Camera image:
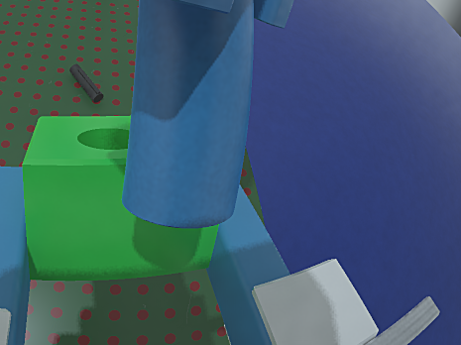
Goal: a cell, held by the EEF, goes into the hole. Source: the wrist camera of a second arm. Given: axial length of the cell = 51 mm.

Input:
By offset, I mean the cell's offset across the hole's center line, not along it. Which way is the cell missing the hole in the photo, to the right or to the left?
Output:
It's missing it to the right.
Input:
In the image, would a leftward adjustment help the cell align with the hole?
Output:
Yes
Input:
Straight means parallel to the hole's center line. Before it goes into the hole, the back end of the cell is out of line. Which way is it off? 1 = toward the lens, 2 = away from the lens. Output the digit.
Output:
2
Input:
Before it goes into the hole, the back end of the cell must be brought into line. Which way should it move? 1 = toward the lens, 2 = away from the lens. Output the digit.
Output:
1
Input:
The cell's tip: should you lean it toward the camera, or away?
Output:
away
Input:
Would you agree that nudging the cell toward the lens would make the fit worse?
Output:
Yes
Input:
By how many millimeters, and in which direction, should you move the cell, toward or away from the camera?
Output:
32.9 mm away from the camera
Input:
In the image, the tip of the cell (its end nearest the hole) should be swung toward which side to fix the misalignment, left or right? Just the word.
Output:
right
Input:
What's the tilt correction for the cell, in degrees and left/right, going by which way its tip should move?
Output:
3.0° right
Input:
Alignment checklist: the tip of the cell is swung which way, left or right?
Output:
left
